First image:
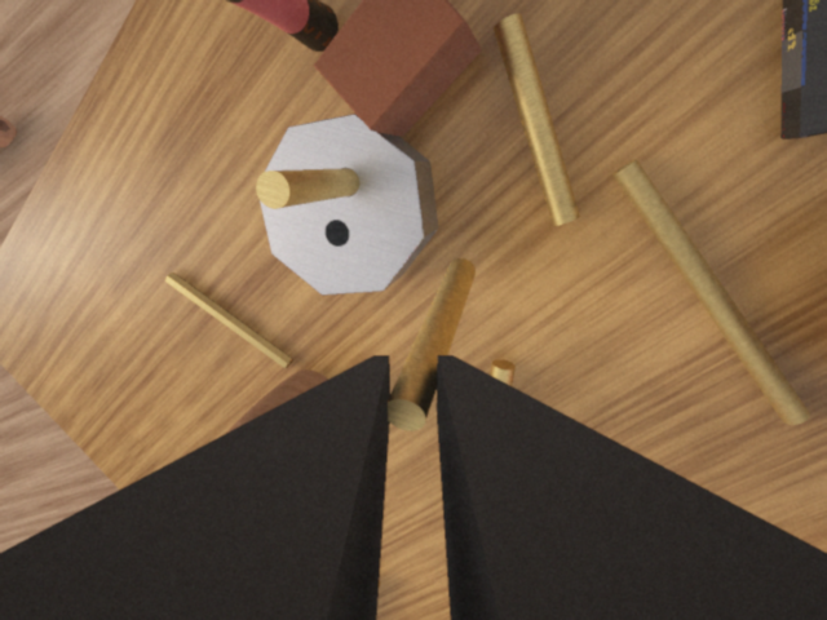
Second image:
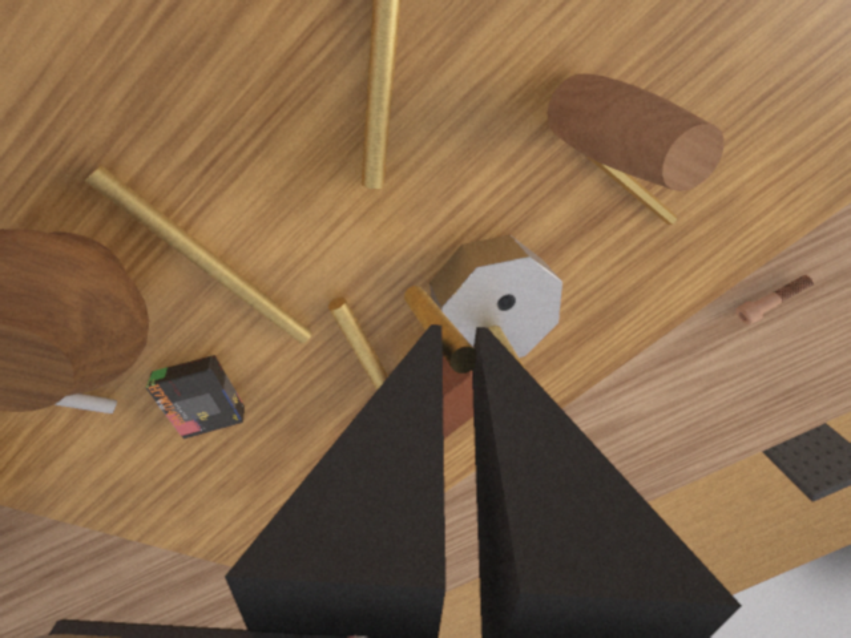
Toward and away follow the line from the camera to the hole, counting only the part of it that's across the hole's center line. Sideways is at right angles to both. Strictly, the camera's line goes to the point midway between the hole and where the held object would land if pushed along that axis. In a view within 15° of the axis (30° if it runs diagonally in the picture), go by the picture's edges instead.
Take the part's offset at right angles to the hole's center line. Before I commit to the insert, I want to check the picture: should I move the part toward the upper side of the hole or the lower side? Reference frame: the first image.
Move it toward the upper side in the picture.
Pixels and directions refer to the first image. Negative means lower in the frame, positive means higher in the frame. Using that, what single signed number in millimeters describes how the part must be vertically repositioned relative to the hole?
+31 mm
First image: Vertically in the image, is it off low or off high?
Low
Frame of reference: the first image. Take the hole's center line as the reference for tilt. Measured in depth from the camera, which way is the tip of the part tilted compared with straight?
Toward the camera
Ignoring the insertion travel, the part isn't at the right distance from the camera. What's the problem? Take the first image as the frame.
It's too close to the camera.
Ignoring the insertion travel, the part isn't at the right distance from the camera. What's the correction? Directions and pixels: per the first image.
Move it farther from the camera.
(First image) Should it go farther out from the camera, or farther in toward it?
Farther out from the camera, 32 mm.
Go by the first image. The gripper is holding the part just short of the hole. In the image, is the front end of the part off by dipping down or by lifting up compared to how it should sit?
up
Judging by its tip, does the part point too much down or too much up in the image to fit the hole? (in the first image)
up
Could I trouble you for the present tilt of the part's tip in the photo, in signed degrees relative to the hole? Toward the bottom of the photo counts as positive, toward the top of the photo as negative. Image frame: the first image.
-12.2°
